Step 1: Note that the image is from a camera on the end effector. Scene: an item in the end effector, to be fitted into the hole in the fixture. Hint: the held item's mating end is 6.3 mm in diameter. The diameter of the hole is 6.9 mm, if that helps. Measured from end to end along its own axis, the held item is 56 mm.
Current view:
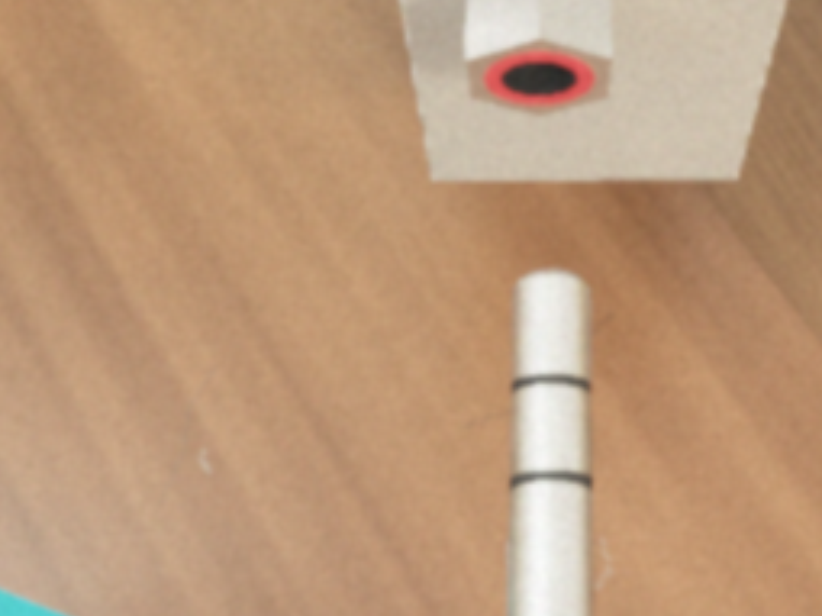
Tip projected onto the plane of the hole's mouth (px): (549, 72)
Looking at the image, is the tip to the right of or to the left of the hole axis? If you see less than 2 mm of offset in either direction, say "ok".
ok
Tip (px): (551, 280)
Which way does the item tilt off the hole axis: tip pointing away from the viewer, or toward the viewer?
Away
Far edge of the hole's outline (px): (539, 97)
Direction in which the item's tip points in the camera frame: [0.00, -0.89, 0.46]
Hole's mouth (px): (539, 79)
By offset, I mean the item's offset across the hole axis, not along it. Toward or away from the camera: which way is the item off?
Toward the camera
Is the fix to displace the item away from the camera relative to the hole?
Yes
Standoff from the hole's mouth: 19.1 mm
